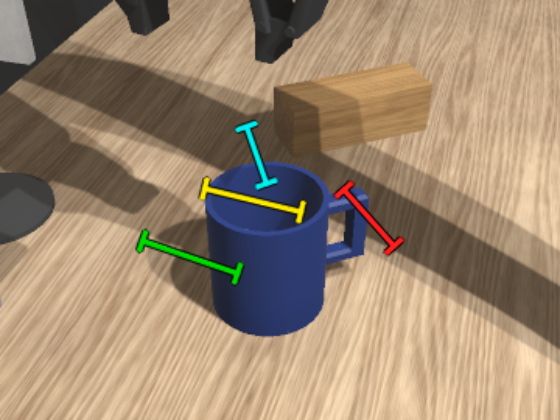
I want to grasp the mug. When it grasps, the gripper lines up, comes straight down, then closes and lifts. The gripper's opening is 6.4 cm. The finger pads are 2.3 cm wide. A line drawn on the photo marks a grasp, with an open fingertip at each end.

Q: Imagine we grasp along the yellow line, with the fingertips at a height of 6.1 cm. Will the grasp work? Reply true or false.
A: false
